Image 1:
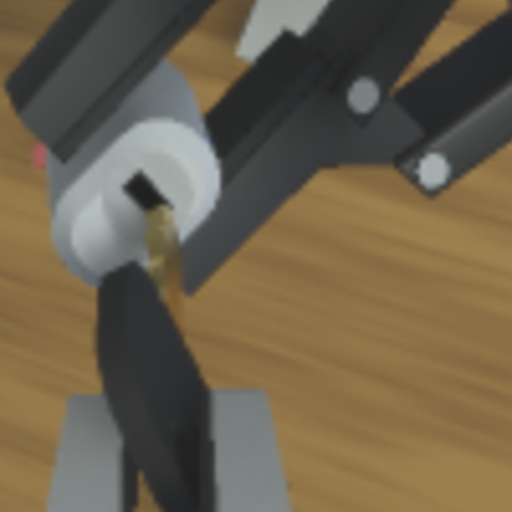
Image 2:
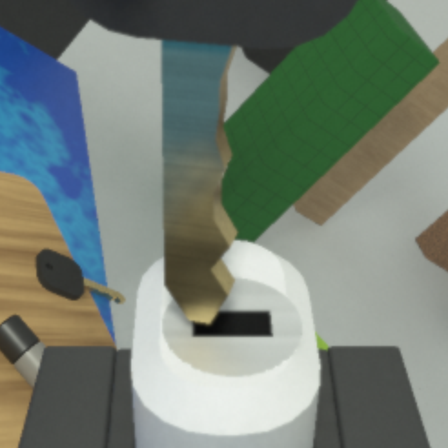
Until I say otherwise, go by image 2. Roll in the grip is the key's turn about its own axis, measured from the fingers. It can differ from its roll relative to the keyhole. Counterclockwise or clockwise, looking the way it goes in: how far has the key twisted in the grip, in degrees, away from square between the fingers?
counterclockwise, 26 degrees

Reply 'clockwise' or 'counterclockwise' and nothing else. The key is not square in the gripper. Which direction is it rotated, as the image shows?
counterclockwise

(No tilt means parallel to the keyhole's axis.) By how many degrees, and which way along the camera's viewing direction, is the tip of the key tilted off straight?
8° toward the camera

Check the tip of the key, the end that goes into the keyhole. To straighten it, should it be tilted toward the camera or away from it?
Away from it

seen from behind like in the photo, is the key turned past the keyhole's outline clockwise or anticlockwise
clockwise

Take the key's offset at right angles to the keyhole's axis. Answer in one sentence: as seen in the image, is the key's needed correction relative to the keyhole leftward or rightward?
Its needed correction is rightward.

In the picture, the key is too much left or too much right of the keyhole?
Too much left

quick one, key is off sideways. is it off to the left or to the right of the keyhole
to the left
